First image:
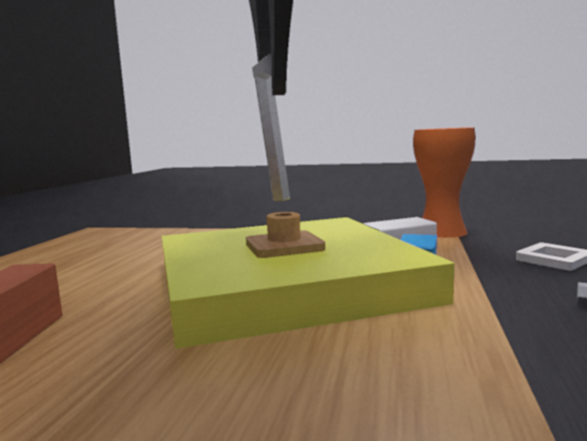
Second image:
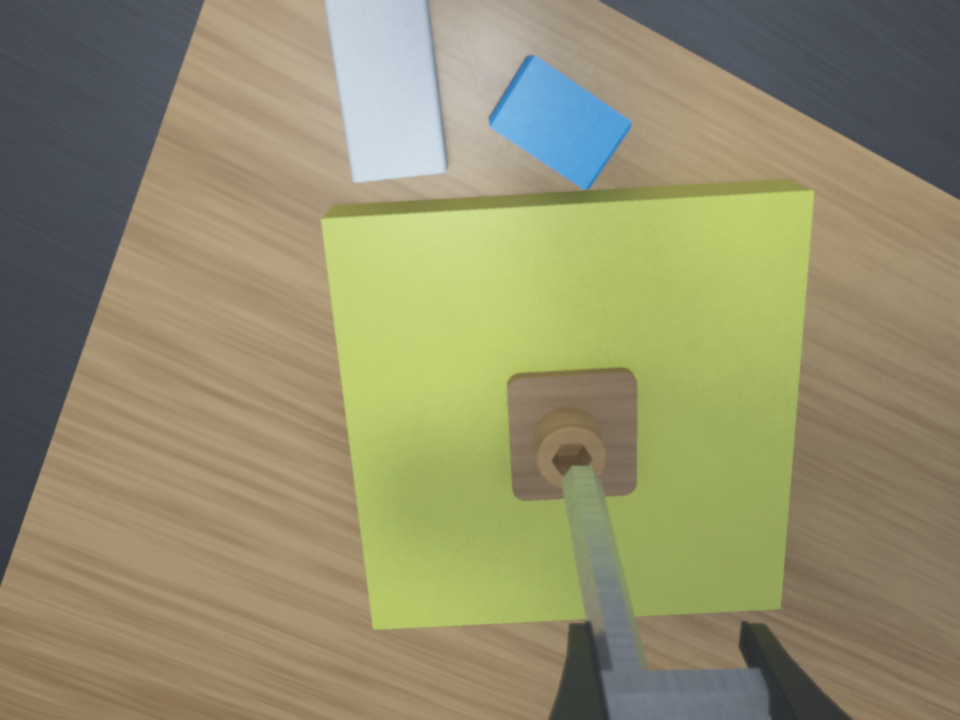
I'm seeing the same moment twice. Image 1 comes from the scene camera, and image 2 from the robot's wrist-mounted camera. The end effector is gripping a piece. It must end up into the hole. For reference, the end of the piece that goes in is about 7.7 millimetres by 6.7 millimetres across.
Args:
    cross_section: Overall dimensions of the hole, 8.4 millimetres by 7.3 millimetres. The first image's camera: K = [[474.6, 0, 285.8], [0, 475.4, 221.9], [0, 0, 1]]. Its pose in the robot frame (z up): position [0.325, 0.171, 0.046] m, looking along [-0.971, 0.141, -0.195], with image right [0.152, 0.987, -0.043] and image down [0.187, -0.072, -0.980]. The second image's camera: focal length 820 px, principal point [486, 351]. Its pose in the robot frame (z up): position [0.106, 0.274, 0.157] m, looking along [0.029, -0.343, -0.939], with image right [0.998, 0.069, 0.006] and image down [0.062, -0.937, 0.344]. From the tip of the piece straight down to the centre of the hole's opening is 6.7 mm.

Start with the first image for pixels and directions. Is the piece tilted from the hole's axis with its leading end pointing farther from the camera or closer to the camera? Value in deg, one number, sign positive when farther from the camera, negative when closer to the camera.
2
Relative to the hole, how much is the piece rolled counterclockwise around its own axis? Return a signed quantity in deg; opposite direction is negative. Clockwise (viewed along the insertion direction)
-3
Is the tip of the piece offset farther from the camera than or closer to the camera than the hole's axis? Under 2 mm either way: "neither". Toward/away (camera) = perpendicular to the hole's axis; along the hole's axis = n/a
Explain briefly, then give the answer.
The first image: leading end at [281, 199], hole at [283, 214]
The second image: leading end at [580, 479], hole at [571, 459]
Let g be the gap along the axis, d the offset away from the first image's camera, and s the offset to the right in the first image
s ≈ -0.4 mm
In the first image it looks 6.4 mm out along the axis: 0.98 g + 0.18 d = 6.4
In the second image it looks 0.8 mm across the axis (right is positive): -0.91 d + 0.42 s = 0.8
Solving: g = 6.7 mm, d = -1.1 mm
=> neither
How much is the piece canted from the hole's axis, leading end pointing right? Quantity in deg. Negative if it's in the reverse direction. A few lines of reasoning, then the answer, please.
Leading end at [281, 199]
50 mm back along its center line: [263, 76]
If it were straight, that would be at [275, 75]
The difference has a component of 12.5 px left
At about 2.52 px/mm, that's 12.5 / 2.52 = 5.0 mm
Its back end leans asin(5.0 / 50) = 6° that way, so its leading end points right
=> 6
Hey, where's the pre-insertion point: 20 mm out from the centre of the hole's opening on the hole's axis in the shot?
[280, 167]
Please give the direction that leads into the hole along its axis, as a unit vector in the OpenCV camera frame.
[0.04, 0.98, 0.20]
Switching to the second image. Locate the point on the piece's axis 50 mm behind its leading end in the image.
[625, 686]
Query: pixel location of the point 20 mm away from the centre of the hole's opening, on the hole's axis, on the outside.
[583, 512]
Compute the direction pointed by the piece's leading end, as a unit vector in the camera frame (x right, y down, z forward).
[-0.02, -0.44, 0.90]
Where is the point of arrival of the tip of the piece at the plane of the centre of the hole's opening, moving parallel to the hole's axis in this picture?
[576, 462]
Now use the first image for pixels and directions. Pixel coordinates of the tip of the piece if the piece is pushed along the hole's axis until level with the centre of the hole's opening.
[282, 215]
